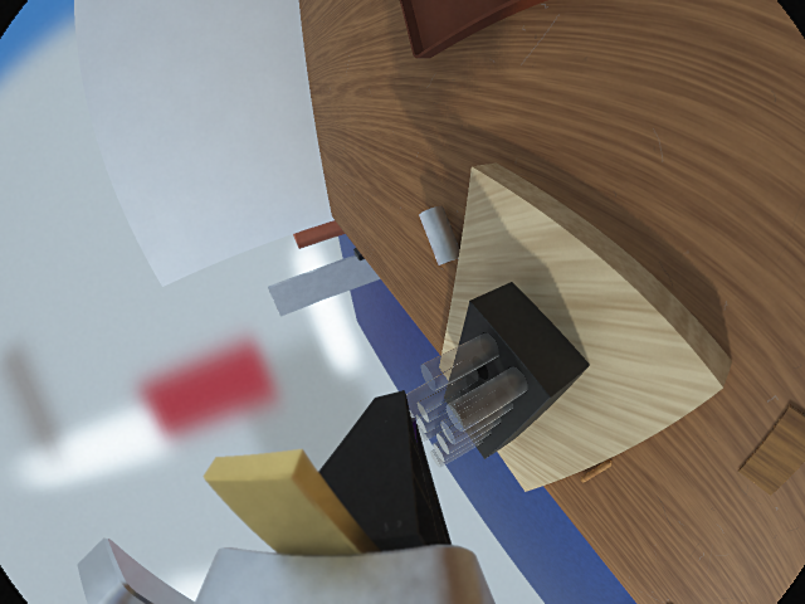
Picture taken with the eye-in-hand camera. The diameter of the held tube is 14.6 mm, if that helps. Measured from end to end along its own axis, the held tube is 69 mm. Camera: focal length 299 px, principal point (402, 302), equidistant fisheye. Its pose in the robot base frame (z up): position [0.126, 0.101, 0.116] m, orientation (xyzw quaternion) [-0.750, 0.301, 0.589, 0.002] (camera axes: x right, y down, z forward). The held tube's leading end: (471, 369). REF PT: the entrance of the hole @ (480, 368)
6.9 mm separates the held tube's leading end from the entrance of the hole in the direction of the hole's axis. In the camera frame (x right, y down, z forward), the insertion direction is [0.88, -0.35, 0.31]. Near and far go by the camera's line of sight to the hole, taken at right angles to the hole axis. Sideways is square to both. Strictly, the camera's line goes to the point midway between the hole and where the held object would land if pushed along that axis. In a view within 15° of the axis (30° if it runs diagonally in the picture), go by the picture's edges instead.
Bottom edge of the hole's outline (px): (486, 379)
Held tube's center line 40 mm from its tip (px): (414, 405)
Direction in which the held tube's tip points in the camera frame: [0.84, -0.39, 0.38]
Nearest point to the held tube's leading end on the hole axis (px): (471, 373)
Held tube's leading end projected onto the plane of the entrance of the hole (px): (480, 364)
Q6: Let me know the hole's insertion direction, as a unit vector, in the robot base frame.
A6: [0.00, 0.00, -1.00]
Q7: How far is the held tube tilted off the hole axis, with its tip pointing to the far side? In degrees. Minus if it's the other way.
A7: 3
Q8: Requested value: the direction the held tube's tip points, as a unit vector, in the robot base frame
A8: [-0.05, 0.07, -1.00]
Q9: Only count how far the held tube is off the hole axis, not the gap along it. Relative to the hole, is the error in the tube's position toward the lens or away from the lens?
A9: Toward the lens
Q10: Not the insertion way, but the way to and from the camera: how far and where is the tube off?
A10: 2.9 mm too close to the camera
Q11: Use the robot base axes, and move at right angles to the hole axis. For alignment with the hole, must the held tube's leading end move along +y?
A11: No
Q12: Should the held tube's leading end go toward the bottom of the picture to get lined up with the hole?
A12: Yes
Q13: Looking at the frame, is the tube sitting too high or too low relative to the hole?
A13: Too high
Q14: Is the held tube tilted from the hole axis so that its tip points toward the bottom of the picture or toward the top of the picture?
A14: Up
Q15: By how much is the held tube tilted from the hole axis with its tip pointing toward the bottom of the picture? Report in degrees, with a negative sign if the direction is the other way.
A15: -4
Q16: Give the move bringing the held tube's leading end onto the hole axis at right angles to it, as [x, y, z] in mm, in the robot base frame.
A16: [-3.0, -1.5, 0.0]
